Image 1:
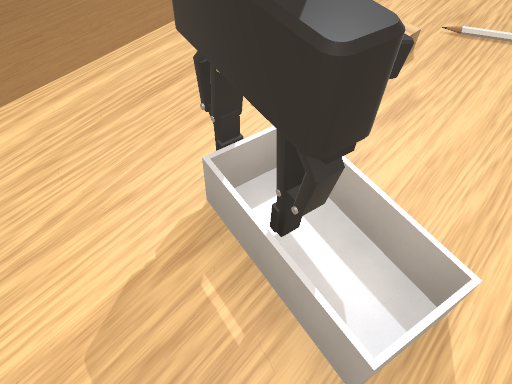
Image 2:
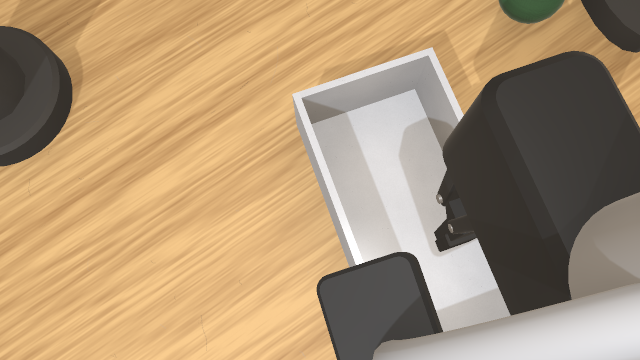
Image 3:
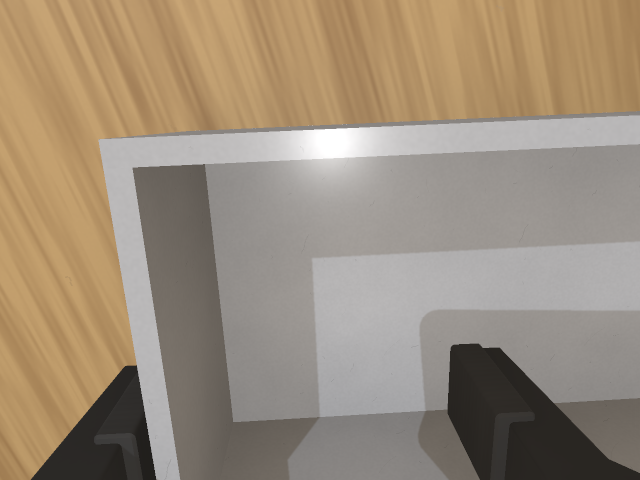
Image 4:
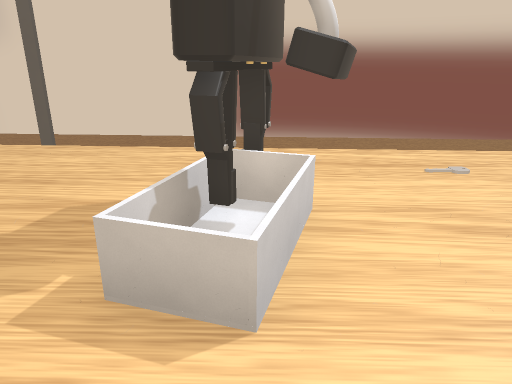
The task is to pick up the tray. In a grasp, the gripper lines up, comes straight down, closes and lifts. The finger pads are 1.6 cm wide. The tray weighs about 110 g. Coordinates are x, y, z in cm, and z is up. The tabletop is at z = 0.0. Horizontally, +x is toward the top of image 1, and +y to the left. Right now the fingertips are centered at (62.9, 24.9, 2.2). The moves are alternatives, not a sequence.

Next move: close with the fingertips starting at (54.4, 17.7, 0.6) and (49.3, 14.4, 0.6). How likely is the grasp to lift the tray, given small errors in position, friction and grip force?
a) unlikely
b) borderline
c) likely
c

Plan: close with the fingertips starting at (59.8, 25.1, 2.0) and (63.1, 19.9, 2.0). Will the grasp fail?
Yes.

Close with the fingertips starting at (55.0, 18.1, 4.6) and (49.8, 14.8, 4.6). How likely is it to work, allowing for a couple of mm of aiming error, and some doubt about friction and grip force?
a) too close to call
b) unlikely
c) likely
a

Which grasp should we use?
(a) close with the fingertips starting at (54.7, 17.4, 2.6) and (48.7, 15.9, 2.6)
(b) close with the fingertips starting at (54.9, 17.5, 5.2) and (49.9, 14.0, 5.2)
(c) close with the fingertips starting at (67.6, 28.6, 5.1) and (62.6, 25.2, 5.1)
(a)

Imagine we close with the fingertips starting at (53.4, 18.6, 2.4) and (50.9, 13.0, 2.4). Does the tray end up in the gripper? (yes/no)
yes
